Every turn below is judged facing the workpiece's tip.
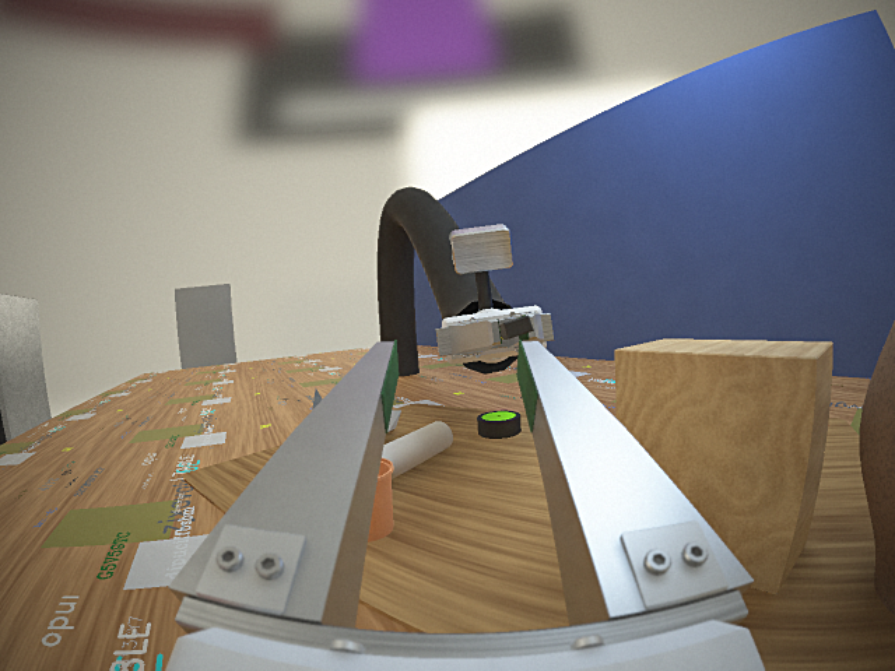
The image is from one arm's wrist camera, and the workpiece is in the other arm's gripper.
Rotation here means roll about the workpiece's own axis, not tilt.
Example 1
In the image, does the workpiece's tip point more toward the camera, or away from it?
toward
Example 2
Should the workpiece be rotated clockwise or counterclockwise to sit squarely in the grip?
clockwise
